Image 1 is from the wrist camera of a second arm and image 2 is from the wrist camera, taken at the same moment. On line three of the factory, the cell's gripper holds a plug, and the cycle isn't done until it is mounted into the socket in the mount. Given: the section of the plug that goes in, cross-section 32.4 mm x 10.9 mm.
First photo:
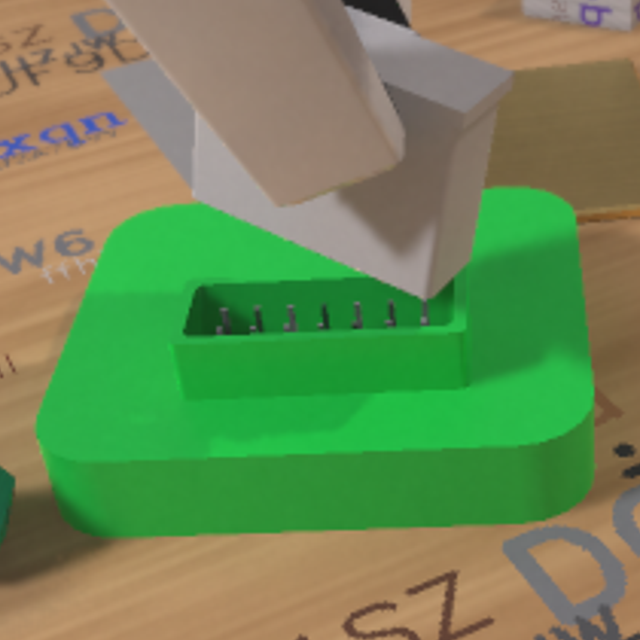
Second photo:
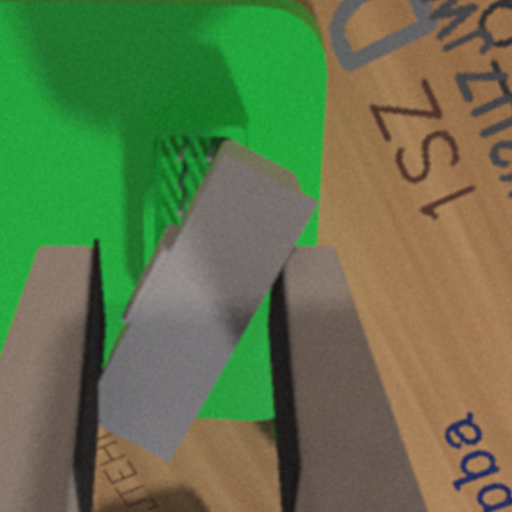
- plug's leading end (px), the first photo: [330, 228]
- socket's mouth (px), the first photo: [320, 304]
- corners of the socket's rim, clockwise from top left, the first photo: [196, 284], [454, 272], [453, 325], [181, 337]
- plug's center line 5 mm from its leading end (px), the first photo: [334, 192]
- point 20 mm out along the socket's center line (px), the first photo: [300, 161]
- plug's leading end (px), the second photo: [203, 262]
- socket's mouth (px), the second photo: [193, 244]
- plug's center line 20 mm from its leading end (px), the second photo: [197, 302]
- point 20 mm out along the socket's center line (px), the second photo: [179, 306]
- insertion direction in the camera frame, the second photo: [0.09, -0.40, 0.91]
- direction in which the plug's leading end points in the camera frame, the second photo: [0.05, -0.21, 0.98]
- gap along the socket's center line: 12.3 mm
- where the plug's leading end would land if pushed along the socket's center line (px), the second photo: [210, 227]
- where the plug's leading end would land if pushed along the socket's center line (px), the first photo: [341, 315]
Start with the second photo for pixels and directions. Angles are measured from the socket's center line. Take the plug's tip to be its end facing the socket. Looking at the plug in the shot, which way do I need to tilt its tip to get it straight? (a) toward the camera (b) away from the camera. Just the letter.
a
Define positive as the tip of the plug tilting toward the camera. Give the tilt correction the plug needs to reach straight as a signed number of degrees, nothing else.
12
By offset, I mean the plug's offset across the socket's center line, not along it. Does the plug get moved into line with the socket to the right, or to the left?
left
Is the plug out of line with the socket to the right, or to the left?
right
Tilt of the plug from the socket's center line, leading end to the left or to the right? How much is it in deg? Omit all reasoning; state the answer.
0°
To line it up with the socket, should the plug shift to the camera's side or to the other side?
the other side
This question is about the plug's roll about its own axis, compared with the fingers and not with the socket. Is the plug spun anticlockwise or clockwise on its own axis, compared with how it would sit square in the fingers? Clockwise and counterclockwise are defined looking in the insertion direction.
clockwise
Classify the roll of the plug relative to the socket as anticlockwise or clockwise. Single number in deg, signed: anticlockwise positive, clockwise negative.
-27
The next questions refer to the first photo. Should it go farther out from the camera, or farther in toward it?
Farther out from the camera, 2.9 mm.
